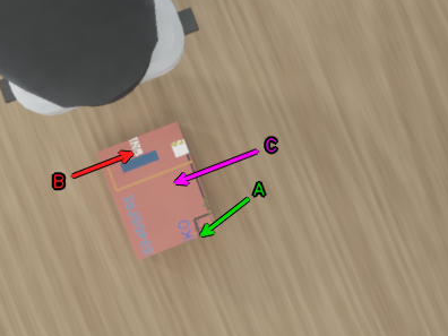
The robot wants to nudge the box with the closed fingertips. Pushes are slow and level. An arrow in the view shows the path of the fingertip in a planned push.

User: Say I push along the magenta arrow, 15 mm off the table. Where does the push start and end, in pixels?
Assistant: From [256, 151] to [176, 182]

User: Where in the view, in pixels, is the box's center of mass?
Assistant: [158, 190]

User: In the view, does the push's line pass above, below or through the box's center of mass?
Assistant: Through it

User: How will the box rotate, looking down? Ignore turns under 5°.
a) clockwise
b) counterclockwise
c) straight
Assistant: c
